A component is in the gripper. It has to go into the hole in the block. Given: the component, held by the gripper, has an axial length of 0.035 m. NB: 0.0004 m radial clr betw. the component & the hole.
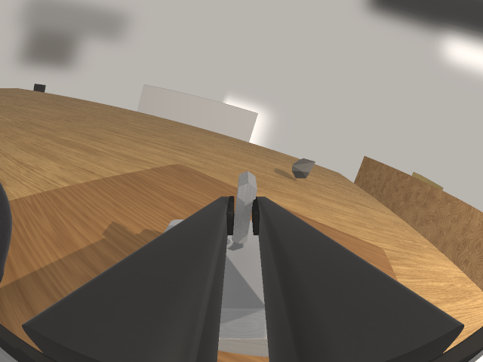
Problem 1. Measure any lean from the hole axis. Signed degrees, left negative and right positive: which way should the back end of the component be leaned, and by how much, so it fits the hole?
-7°
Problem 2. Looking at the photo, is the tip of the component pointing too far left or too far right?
It's pointing too far left.
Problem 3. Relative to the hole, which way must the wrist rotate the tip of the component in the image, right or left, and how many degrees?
Right, 7 degrees
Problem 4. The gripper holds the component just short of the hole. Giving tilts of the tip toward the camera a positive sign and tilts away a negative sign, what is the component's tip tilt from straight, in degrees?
-4°
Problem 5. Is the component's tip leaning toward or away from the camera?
It's leaning away from the camera.
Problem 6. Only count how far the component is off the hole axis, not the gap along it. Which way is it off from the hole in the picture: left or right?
Right
